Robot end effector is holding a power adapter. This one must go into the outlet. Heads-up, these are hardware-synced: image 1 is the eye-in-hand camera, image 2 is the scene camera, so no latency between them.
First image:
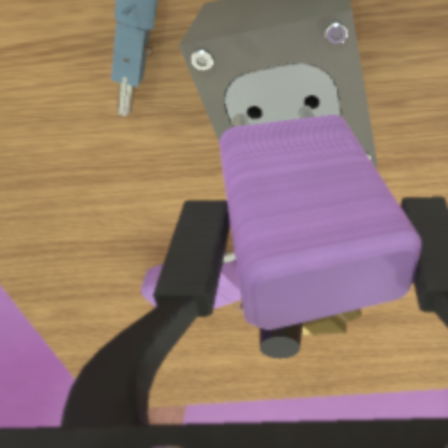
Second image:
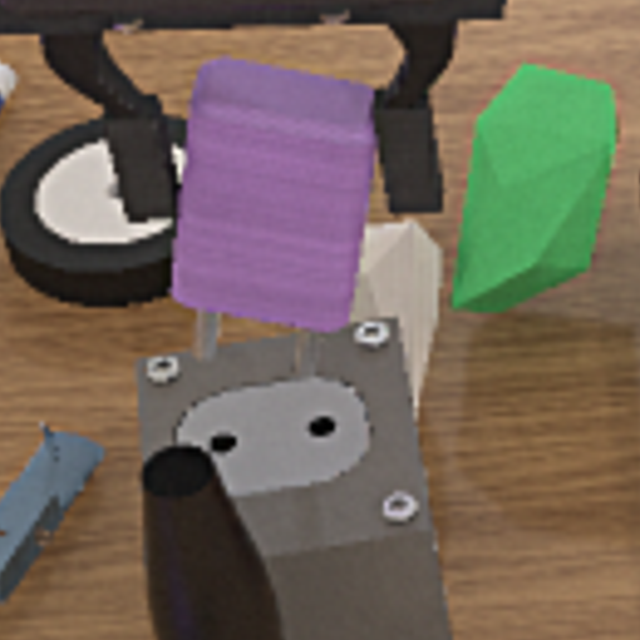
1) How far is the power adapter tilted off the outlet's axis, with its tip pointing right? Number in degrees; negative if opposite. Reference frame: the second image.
-15

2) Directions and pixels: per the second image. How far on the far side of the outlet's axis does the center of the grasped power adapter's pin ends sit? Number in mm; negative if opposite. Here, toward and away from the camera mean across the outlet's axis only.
6

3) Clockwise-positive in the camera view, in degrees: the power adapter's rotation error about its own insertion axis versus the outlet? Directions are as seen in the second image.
13°

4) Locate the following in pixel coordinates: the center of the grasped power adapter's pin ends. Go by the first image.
[273, 115]

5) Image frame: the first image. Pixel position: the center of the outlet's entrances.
[283, 107]

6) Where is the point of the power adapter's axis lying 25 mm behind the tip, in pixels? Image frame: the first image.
[291, 164]

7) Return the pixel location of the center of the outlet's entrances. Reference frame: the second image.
[272, 435]

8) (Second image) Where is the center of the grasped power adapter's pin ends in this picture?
[254, 363]

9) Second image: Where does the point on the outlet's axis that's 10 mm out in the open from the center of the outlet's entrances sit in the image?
[263, 397]

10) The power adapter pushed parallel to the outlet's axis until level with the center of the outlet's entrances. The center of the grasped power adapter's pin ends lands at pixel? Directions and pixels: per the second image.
[265, 414]

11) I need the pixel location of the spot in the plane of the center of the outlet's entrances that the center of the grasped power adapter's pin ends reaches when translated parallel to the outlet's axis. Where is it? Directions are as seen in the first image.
[276, 92]

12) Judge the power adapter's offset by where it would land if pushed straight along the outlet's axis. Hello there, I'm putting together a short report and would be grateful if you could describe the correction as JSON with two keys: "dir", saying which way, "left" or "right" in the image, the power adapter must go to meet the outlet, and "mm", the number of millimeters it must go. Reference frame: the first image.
{"dir": "right", "mm": 3}

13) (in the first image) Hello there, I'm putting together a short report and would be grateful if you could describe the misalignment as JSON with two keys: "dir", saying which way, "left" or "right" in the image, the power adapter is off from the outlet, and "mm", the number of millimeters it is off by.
{"dir": "left", "mm": 3}
